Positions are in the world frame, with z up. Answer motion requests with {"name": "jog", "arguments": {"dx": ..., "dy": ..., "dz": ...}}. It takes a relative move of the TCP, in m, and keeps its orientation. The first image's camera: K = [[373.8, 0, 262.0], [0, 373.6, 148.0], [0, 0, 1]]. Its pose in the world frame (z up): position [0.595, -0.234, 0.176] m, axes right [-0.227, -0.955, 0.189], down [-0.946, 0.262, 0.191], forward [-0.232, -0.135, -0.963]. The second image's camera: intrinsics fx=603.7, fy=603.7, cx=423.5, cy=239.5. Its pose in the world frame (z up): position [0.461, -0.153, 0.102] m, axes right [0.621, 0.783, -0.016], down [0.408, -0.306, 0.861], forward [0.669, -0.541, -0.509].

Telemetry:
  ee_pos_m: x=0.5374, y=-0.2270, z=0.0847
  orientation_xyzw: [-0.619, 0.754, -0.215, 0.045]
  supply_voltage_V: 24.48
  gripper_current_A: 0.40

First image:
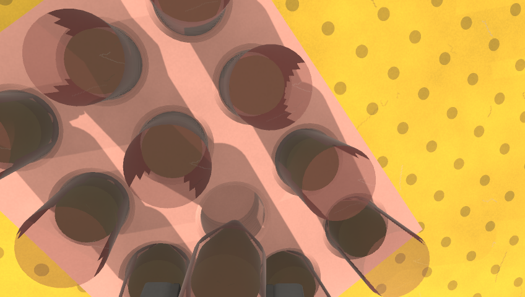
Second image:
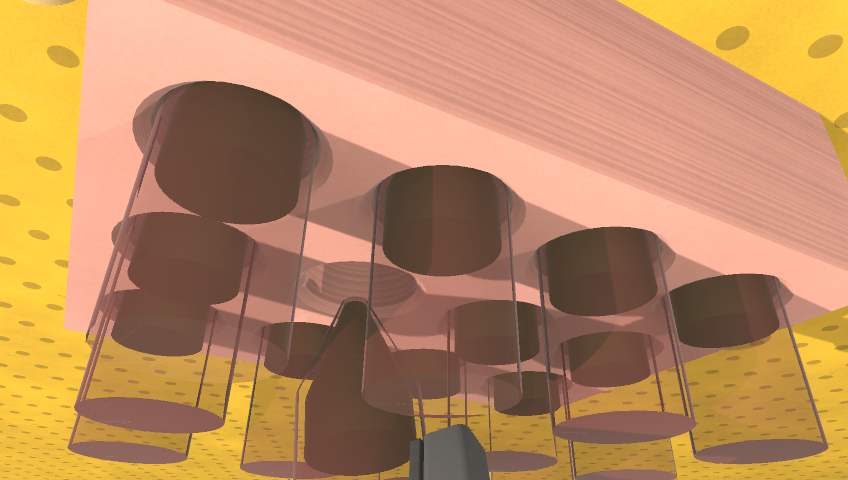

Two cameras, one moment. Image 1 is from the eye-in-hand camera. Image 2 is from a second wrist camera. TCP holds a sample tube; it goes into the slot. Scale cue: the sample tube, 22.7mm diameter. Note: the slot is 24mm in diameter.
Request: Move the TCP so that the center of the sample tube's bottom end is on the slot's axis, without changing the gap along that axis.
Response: {"name": "jog", "arguments": {"dx": 0.0019, "dy": -0.0006, "dz": 0.0000}}
